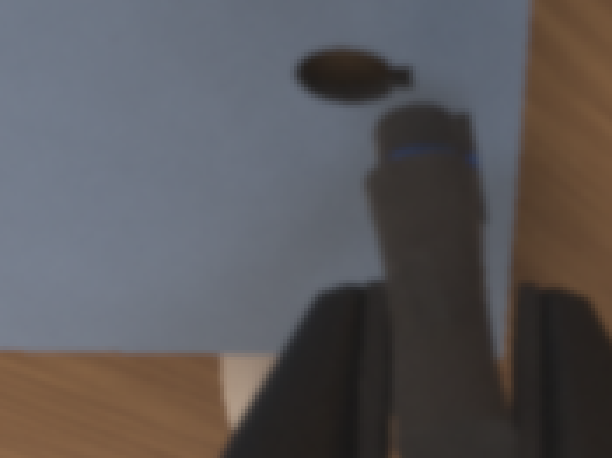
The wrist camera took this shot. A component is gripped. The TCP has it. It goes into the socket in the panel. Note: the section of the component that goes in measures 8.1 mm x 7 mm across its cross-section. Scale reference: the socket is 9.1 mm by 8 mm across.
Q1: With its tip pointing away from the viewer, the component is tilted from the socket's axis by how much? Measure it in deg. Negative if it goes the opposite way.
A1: +4
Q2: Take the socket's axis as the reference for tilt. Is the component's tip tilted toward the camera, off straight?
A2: No.
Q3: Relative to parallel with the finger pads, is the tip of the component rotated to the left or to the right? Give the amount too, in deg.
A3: 8 deg left
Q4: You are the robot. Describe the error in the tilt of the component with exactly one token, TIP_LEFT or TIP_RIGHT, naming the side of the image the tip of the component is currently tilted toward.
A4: TIP_LEFT
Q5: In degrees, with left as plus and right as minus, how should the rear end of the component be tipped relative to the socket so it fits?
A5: +8°
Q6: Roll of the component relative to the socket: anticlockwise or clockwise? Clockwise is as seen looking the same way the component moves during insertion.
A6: anticlockwise
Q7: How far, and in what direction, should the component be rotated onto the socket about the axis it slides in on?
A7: 8 degrees clockwise
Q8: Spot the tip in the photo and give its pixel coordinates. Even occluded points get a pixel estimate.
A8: (415, 126)
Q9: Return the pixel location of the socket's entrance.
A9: (347, 77)
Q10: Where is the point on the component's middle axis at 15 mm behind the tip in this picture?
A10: (437, 290)
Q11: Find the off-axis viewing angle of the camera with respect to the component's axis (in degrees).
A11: 57
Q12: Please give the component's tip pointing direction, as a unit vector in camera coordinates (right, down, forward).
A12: [-0.12, -0.89, 0.45]
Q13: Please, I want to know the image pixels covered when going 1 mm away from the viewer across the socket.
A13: 6.5
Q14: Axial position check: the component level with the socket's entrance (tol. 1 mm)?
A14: no
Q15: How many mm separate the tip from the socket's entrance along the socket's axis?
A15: 4 mm
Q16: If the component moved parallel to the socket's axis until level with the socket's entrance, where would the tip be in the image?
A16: (416, 80)
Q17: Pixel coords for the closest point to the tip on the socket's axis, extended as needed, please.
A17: (344, 123)
